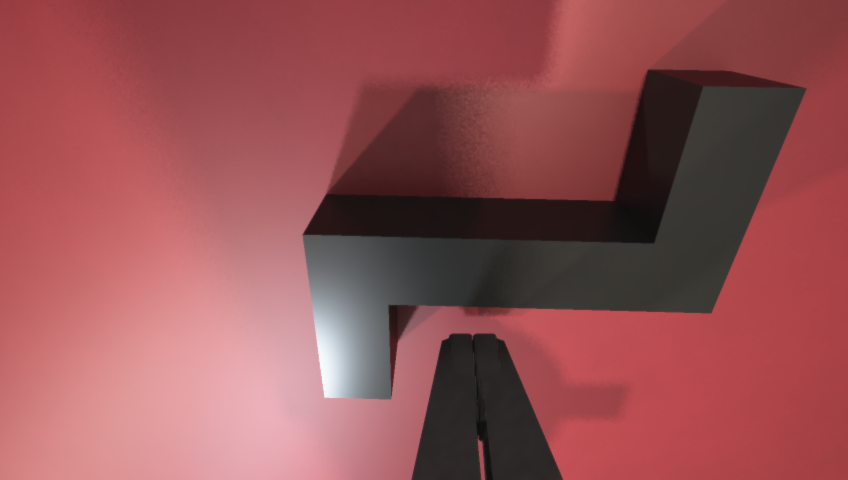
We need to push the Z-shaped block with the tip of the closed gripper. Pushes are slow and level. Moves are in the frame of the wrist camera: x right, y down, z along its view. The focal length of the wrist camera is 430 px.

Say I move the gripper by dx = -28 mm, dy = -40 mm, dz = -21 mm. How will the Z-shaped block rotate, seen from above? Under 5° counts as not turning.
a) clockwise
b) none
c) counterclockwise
a

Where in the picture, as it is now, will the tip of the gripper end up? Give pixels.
(370, 202)

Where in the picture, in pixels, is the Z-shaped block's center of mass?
(507, 250)

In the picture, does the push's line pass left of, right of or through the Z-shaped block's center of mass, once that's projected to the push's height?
Left of it

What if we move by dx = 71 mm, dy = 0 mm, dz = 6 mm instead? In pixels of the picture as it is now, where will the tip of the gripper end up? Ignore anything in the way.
(697, 339)

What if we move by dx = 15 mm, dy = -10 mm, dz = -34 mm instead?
(559, 335)
